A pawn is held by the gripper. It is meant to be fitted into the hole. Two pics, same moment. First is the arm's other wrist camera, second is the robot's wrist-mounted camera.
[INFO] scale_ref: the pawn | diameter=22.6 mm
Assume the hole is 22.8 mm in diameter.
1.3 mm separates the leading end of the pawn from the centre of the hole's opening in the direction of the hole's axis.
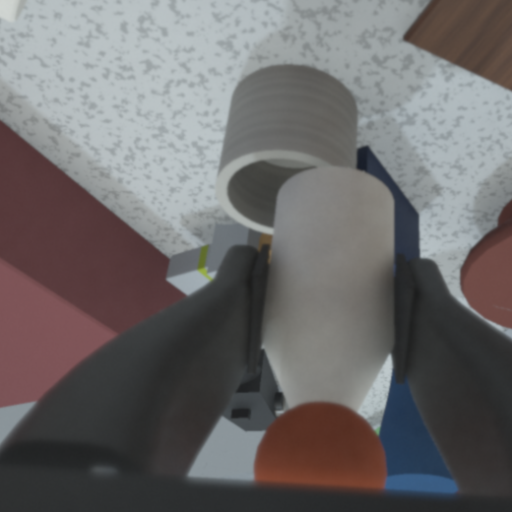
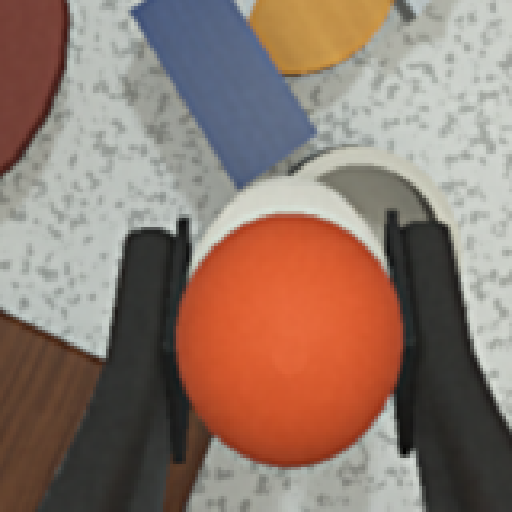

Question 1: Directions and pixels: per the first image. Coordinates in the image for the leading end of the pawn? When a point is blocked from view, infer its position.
x=335, y=202

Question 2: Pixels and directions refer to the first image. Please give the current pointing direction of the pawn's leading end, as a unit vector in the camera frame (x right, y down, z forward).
[0.04, -0.81, 0.58]

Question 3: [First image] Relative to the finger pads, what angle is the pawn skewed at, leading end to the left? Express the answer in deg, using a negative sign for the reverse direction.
0.0

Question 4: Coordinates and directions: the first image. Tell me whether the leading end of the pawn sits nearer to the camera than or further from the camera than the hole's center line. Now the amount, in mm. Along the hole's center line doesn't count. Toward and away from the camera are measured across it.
1.3 mm nearer

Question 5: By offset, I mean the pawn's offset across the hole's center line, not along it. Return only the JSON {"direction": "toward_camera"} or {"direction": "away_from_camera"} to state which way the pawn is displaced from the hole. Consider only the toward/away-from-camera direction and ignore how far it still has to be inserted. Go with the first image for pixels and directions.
{"direction": "toward_camera"}

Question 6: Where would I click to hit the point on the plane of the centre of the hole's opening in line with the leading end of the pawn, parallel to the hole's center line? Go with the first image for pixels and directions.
x=335, y=197

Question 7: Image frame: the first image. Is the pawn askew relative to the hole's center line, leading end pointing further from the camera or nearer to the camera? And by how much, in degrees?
0.0°

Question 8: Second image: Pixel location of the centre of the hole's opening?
x=361, y=254

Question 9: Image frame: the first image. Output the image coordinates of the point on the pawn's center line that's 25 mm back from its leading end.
x=328, y=317

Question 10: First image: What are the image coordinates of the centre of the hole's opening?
x=285, y=196

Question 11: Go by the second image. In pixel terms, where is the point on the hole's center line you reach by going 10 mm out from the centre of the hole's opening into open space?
x=366, y=262

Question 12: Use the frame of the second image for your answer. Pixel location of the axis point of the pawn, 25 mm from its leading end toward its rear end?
x=289, y=293

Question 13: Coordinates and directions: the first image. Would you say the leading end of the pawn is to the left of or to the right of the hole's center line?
Right

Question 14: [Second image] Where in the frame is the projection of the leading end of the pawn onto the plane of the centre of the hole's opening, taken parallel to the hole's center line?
x=288, y=265

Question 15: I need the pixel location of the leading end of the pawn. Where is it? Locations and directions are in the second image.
x=288, y=266

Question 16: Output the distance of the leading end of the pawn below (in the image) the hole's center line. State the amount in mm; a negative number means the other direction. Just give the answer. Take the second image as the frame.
1.4
